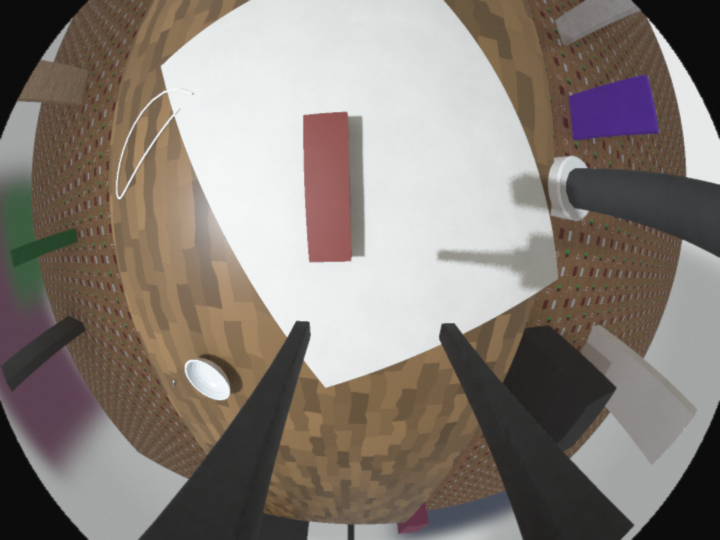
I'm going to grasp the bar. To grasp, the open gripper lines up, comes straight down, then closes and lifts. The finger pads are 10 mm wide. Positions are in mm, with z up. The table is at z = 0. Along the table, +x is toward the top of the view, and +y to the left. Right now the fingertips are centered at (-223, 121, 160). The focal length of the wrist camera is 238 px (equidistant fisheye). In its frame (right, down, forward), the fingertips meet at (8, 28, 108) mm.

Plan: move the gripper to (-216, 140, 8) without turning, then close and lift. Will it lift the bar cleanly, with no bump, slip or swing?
No

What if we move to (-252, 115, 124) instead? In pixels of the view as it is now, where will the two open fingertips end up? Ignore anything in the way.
(333, 338) and (426, 338)

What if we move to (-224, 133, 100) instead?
(309, 284) and (397, 286)
